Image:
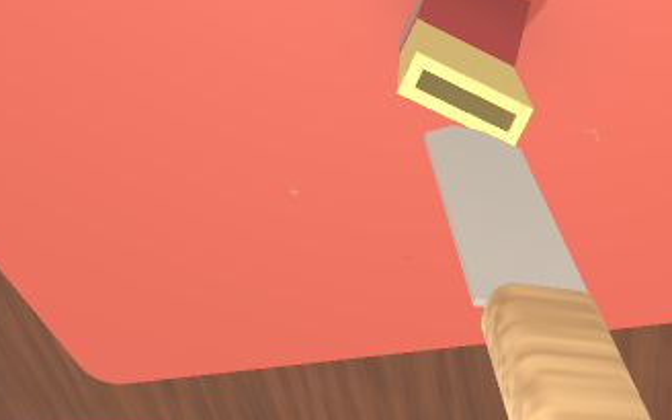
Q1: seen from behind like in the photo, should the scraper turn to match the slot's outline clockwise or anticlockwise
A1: clockwise
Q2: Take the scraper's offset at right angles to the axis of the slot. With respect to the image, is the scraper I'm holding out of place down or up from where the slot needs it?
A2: down
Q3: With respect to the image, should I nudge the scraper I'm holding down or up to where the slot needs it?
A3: up
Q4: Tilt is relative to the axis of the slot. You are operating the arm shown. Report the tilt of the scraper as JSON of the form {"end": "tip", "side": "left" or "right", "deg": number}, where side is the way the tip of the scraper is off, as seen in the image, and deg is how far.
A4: {"end": "tip", "side": "left", "deg": 6}
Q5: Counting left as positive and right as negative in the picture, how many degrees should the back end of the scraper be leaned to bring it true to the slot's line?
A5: 6°
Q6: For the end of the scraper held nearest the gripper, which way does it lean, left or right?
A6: right
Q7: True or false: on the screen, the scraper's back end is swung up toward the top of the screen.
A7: False
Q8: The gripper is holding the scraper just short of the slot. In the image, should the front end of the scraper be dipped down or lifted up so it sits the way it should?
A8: down
